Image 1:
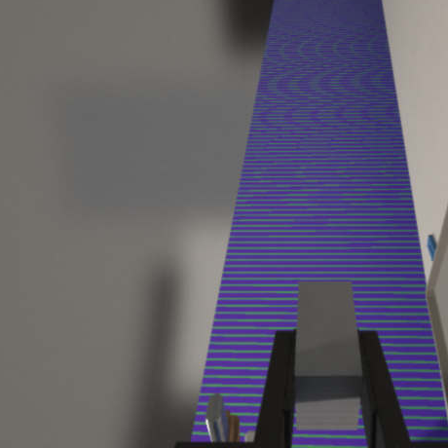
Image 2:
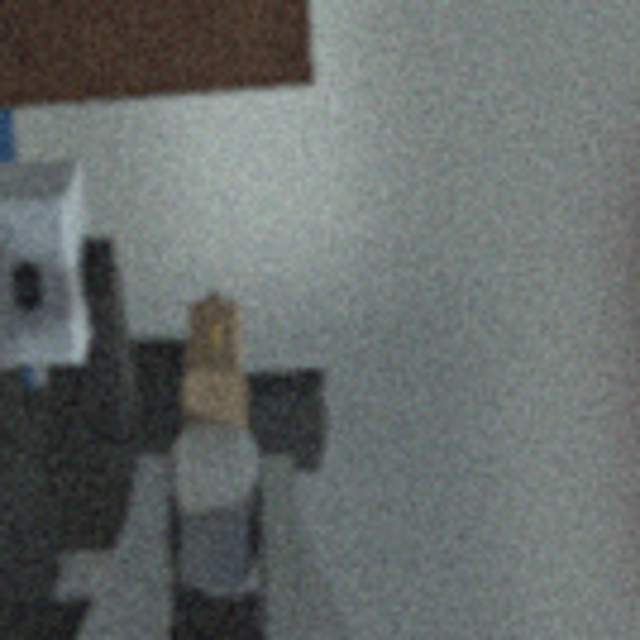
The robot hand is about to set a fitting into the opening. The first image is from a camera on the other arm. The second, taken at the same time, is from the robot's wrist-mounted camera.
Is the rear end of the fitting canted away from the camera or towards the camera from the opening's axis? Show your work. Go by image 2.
If it were straight, the fitting would be seen about 24° from end-on
It's seen about 19° from end-on
Its rear end leans 24 - 19 = 5° towards the camera, so its tip points away from the camera
Answer: towards

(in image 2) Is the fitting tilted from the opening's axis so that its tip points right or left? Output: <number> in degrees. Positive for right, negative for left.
-1

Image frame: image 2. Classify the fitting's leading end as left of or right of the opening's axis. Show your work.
Tip at (214, 314), opening at (27, 288)
Gap along the axis ≈ 11.2 mm
Pushed straight in, it lands at (216, 288)
Its miss has a component of 185.4 px right
Scale that way ≈ 5.79 px/mm
Offset = 185.4 / 5.79 = 32.0 mm
Answer: right

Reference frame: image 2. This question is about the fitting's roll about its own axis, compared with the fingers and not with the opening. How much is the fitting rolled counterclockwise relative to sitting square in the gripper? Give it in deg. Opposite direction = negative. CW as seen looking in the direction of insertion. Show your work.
Across its tip, its midline runs from (202, 314) to (227, 314)
Square in the fingers, that would run from (202, 314) to (227, 314)
So it's rolled about 0°
Answer: 0

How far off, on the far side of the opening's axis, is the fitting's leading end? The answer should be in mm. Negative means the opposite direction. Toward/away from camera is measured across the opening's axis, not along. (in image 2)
-7.8
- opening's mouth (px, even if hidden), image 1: (327, 379)
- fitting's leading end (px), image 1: (214, 407)
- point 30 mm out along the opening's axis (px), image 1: (325, 438)
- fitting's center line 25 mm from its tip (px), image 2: (214, 369)
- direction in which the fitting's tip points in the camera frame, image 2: [0.00, -0.39, 0.92]
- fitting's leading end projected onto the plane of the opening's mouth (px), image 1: (209, 383)
